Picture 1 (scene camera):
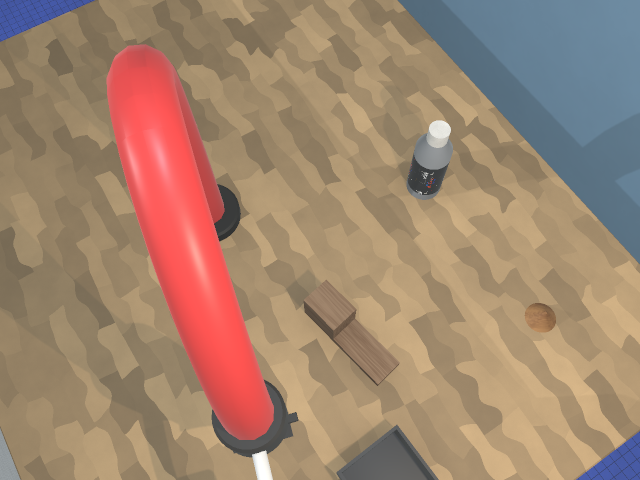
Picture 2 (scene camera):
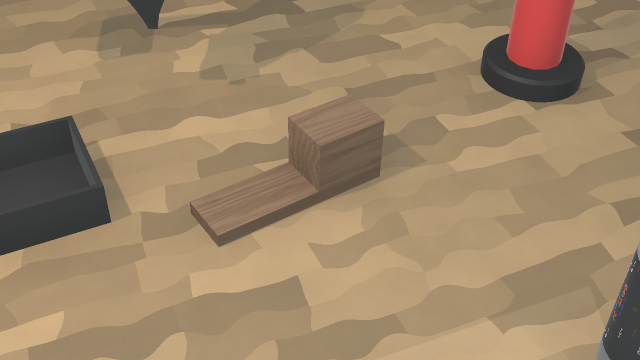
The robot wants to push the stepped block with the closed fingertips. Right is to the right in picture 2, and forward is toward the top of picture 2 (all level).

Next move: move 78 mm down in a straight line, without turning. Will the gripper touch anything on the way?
Yes
